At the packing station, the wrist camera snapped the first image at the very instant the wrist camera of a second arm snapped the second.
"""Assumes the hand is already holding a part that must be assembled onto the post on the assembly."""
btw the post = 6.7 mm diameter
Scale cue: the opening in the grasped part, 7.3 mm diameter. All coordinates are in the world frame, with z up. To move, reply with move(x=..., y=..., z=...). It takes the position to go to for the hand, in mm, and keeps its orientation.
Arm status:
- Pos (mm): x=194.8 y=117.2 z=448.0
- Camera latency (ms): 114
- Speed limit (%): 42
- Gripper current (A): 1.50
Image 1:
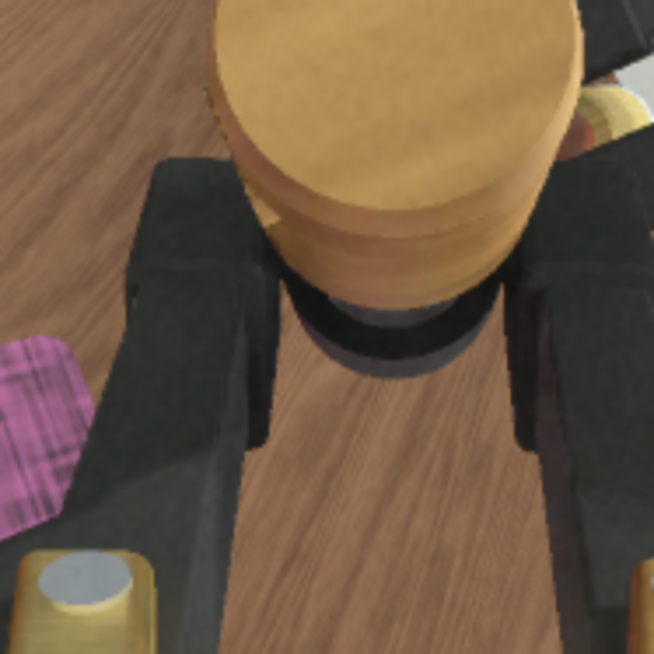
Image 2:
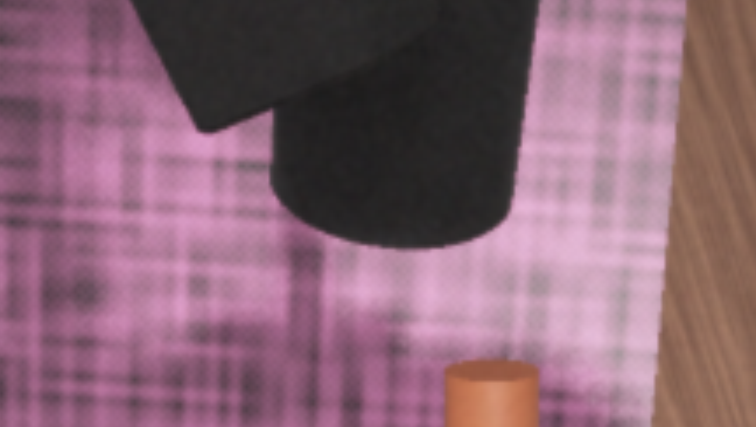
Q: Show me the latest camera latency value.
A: 114 ms
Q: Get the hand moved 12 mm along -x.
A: move(x=182.8, y=117.2, z=448.0)
